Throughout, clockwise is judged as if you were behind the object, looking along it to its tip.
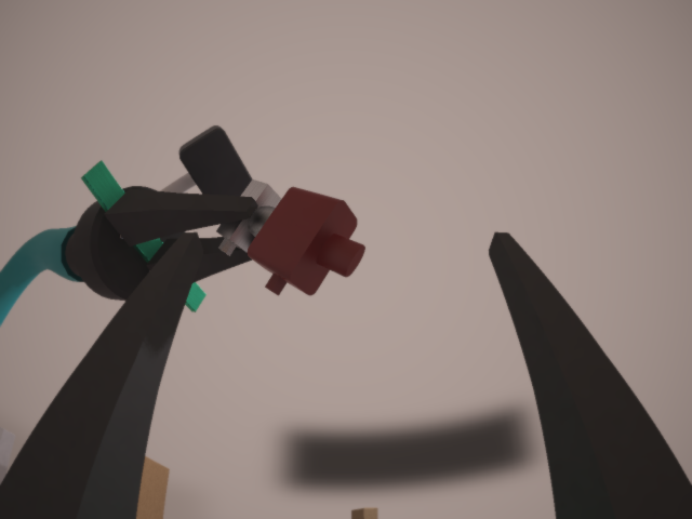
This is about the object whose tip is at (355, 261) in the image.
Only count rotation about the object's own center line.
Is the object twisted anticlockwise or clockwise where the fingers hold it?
clockwise
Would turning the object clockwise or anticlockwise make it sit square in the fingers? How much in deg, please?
16 degrees anticlockwise
